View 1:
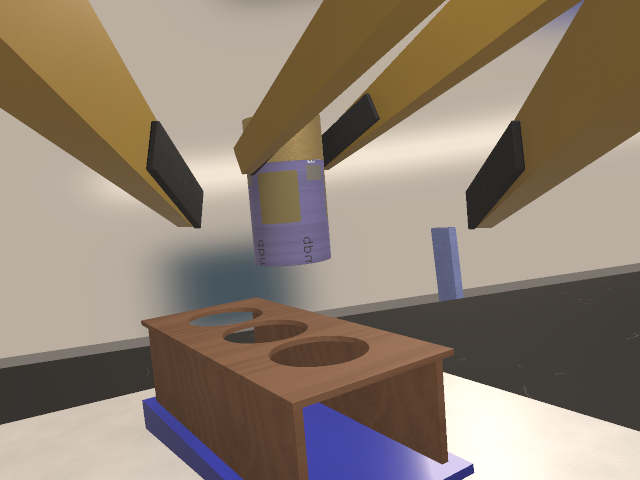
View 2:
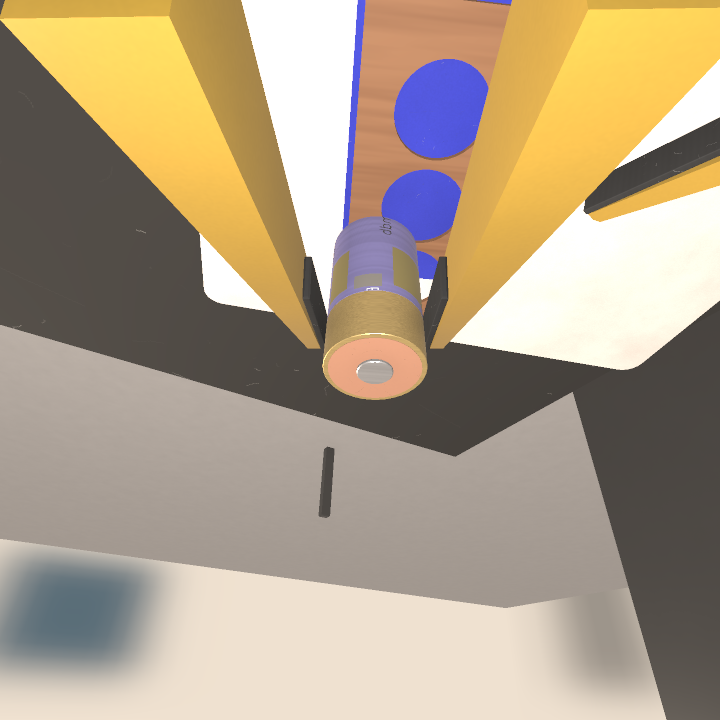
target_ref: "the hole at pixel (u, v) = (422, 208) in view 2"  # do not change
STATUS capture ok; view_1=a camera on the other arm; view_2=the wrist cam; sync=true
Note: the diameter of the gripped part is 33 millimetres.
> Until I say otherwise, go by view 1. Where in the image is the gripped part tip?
[293, 260]

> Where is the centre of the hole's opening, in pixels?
[265, 330]

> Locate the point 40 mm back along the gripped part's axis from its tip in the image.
[285, 167]

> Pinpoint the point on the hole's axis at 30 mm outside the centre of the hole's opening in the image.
[258, 258]

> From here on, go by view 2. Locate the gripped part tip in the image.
[375, 252]

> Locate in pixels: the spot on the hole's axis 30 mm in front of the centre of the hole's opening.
[427, 251]

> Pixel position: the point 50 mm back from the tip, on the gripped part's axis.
[375, 344]

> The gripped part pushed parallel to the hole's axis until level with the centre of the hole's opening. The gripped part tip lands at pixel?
[375, 216]

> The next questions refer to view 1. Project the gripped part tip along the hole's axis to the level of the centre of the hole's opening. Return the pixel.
[298, 318]

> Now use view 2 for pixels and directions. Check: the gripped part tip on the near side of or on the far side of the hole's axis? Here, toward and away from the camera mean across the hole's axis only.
far side

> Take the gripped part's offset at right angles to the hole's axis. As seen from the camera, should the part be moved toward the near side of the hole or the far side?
near
